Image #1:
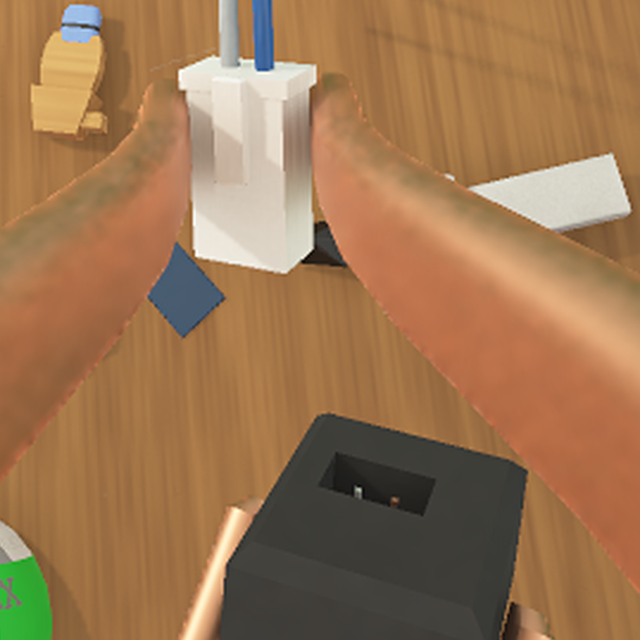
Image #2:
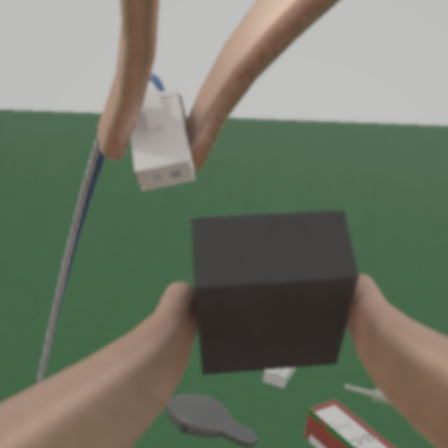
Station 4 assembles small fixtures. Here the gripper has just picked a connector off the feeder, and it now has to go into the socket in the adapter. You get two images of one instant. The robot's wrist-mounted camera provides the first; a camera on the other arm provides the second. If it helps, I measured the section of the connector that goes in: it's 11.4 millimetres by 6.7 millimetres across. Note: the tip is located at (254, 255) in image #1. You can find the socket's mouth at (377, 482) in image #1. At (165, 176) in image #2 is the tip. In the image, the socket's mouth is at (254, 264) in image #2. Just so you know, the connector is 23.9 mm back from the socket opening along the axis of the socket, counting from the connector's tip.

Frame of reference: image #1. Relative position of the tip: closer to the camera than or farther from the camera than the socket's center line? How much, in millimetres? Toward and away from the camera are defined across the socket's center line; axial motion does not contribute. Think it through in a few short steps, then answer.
Image #1: tip at (254, 255), socket at (377, 482)
Image #2: tip at (165, 176), socket at (254, 264)
Let g be the gap along the axis, d the offset away from image #1's camera, and s the offset to the right in image #1
s ≈ -15.9 mm
In image #1 it looks 21.4 mm out along the axis: 0.83 g + 0.55 d + 0.04 s = 21.4
In image #2 it looks 20.5 mm out along the axis: 0.82 g - 0.54 d - 0.2 s = 20.5
Solving: g = 23.8 mm, d = 4.1 mm
Final answer: 4.1 mm farther
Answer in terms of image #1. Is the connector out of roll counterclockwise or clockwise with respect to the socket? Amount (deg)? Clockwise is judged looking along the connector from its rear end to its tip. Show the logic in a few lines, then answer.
Across its tip, its midline runs from (210, 247) to (300, 263)
Matched to the socket, that would run from (207, 249) to (302, 261)
So it's rolled about 7° clockwise
Final answer: 7° clockwise
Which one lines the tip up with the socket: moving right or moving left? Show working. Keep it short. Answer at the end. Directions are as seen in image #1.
Tip at (254, 255), socket at (377, 482)
Gap along the axis ≈ 23.9 mm
Pushed straight in, it lands at (240, 446)
Its miss has a component of 140.2 px left
Scale that way ≈ 8.8 px/mm
Offset = 140.2 / 8.8 = 15.9 mm
Final answer: right
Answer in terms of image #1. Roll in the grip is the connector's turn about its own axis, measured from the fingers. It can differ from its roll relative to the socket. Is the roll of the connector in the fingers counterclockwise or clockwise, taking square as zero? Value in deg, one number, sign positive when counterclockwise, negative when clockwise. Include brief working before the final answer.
Across its tip, its midline runs from (210, 247) to (300, 263)
Square in the fingers, that would run from (203, 257) to (305, 253)
So it's rolled about 29° clockwise
Final answer: -29
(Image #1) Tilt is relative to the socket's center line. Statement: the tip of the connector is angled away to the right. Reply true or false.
true
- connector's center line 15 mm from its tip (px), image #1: (249, 126)
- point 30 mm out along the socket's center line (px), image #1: (403, 231)
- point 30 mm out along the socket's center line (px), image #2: (241, 153)
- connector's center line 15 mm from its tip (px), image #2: (158, 125)
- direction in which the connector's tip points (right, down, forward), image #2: [0.21, 0.82, -0.54]
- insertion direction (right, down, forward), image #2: [0.12, 0.81, -0.58]
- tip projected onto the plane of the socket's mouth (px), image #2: (167, 268)
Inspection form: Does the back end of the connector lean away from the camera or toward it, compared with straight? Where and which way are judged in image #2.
The back end leans 2° toward the camera.
